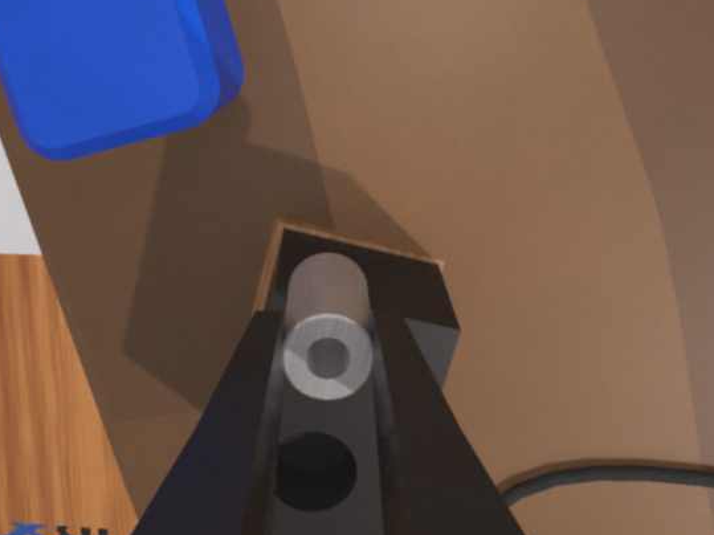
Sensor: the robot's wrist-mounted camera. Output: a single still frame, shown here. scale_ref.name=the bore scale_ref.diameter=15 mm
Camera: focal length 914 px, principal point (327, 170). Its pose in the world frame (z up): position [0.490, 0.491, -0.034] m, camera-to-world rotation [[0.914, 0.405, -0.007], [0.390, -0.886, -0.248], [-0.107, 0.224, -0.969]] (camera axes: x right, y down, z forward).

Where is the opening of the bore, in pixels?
(311, 472)
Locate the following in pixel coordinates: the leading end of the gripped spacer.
(327, 290)
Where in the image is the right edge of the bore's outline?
(357, 472)
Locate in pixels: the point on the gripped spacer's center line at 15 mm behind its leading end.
(327, 331)
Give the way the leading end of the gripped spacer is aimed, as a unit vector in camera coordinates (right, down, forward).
[0.00, -0.25, 0.97]
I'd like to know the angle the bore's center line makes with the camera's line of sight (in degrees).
33
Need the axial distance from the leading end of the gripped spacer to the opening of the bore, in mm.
1.3
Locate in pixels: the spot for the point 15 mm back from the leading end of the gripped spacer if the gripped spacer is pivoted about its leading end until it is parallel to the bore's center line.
(327, 331)
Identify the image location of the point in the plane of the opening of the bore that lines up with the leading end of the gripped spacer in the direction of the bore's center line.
(327, 286)
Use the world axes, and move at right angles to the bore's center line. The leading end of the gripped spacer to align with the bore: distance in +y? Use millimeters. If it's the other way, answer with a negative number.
-31.0
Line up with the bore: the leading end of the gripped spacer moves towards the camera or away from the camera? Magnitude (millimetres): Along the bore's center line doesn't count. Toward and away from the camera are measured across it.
32.5 mm away
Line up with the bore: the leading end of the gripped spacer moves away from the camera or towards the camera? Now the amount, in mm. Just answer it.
32.5 mm away
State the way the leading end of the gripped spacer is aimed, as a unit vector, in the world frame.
[-0.11, -0.02, -0.99]
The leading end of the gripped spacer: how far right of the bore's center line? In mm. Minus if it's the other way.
2.0
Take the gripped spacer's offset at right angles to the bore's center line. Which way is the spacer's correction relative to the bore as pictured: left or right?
Left
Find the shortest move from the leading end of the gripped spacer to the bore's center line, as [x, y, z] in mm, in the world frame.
[10.2, -31.0, -0.6]
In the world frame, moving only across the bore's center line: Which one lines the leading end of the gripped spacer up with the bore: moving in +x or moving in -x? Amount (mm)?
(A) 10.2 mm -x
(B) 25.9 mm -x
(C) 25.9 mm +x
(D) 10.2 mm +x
D
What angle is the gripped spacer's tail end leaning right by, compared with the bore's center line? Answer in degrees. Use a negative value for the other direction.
0
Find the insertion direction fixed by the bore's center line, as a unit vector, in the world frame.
[-0.11, -0.02, -0.99]
